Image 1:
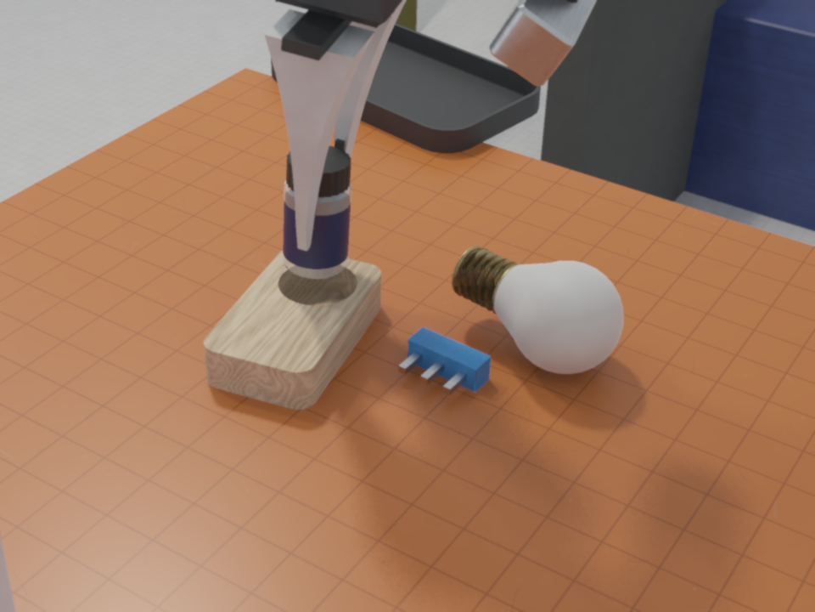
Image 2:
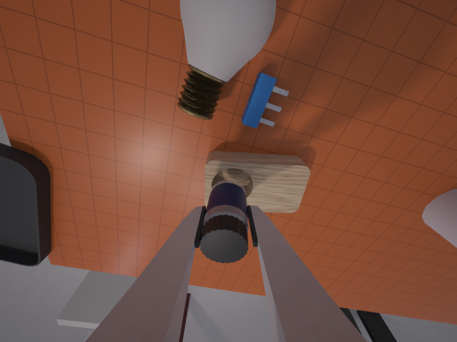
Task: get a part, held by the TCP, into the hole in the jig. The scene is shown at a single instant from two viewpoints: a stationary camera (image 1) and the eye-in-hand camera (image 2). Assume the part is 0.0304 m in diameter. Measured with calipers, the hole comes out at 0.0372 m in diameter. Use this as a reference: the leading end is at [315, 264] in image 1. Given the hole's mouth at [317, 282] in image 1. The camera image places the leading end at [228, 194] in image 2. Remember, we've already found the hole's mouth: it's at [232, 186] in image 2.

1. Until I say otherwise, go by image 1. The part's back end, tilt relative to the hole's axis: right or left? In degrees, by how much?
Right, 3°
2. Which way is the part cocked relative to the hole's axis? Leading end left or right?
Left
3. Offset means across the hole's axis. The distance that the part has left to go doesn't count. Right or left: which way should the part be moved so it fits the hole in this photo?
right
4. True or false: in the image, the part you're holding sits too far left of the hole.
True
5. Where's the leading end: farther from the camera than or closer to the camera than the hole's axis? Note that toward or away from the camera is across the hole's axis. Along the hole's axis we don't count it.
Farther
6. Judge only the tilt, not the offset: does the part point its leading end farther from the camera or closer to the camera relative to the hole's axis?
Closer
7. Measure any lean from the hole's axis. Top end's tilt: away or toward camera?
away
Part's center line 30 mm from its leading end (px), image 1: [317, 207]
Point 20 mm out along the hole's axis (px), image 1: [317, 246]
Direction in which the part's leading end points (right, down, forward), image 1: [-0.07, 0.84, 0.54]
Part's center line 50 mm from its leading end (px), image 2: [224, 240]
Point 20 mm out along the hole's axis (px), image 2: [232, 200]
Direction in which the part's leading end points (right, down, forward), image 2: [0.05, -0.46, 0.89]
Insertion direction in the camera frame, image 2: [0.00, -0.49, 0.87]
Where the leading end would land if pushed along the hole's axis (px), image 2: [228, 188]
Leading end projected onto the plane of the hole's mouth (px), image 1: [315, 278]
